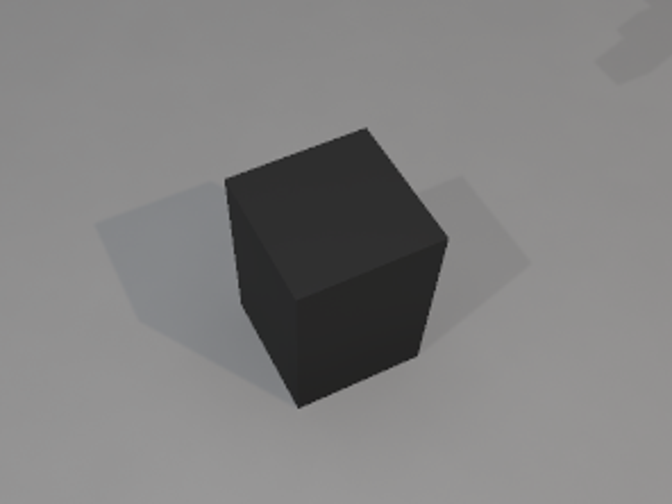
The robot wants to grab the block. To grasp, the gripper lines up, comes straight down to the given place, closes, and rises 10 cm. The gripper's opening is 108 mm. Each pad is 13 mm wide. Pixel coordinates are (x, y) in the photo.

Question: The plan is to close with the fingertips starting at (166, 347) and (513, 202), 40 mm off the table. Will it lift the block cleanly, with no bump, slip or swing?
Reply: Yes.
